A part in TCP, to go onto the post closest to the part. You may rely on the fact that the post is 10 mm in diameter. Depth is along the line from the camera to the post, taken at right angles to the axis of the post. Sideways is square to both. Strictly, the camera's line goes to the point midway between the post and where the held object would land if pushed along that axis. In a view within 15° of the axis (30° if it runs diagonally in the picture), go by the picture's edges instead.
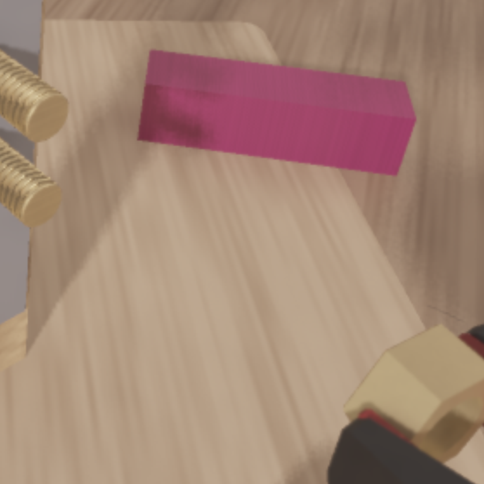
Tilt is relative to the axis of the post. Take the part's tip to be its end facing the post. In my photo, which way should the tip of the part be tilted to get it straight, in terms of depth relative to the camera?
Toward the camera
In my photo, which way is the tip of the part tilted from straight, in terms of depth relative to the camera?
Away from the camera
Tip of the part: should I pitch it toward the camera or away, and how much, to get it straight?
Toward, 7°
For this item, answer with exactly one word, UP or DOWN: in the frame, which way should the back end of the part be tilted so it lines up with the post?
UP
